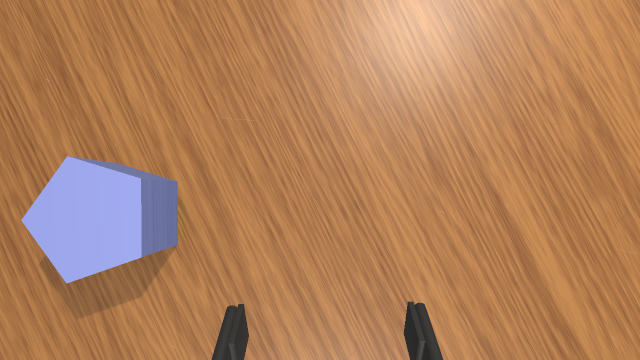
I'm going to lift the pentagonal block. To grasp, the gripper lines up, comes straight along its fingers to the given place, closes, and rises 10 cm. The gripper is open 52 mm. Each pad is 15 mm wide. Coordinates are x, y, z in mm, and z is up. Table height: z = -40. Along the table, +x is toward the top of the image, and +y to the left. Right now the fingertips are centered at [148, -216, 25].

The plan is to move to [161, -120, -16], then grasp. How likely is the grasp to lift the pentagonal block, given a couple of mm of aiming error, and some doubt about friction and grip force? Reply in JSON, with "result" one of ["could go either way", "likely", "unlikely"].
{"result": "likely"}
